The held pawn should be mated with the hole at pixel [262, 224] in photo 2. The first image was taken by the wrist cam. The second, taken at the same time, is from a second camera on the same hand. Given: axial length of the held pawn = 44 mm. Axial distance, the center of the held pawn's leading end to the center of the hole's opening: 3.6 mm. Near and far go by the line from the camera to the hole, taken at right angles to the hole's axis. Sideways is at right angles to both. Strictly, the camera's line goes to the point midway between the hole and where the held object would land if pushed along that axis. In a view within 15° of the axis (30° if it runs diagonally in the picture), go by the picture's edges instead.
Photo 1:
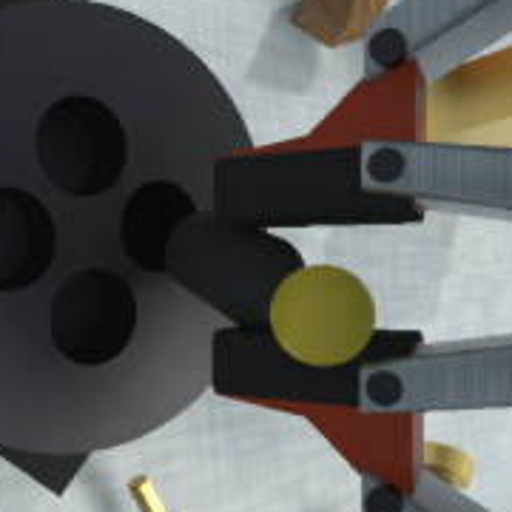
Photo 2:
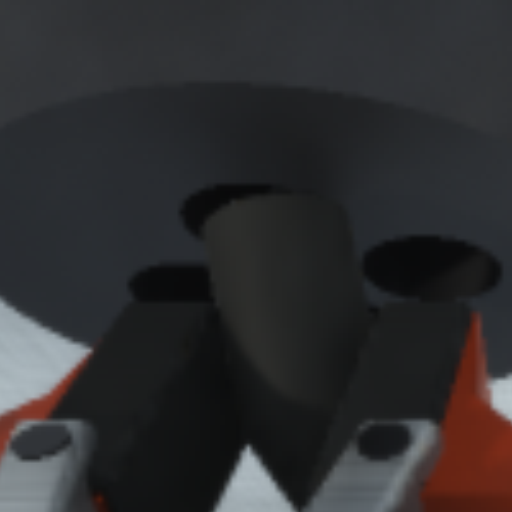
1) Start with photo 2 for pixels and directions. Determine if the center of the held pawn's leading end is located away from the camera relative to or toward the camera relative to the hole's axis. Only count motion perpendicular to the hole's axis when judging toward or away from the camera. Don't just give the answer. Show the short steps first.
Photo 2: leading end at x=276, y=220, hole at x=262, y=224
Photo 1: leading end at x=201, y=250, hole at x=161, y=227
Let g be the gap along the axis, d the offset away from photo 2's camera, and s the offset to the right in photo 2
s ≈ 1.3 mm
In photo 2 it looks -0.6 mm out along the axis: 0.87 g + 0.49 d = -0.6
In photo 1 it looks 7.4 mm out along the axis: 0.53 g - 0.77 d - 0.34 s = 7.4
Solving: g = 3.6 mm, d = -7.7 mm
Final answer: Toward
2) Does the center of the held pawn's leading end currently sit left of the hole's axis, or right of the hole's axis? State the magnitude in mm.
Right, 1.3 mm
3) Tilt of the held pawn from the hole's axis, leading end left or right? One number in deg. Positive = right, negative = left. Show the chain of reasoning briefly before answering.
Leading end at x=276, y=220
20 mm back along its center line: x=312, y=401
If it were straight, that would be at x=261, y=397
The difference has a component of 52.2 px right
At about 10.61 px/mm, that's 52.2 / 10.61 = 4.9 mm
Its back end leans asin(4.9 / 20) = 14° that way, so its leading end points left
Final answer: -14
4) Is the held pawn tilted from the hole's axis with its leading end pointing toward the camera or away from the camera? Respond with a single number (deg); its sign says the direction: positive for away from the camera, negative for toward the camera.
-5
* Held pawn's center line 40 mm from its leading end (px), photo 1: x=334, y=321
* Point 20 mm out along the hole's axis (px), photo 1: x=230, y=227
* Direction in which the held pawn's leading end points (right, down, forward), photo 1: [-0.34, -0.26, 0.90]
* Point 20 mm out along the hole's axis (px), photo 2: x=247, y=391
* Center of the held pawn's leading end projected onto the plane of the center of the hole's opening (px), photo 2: x=278, y=190
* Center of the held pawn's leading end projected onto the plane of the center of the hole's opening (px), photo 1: x=190, y=250
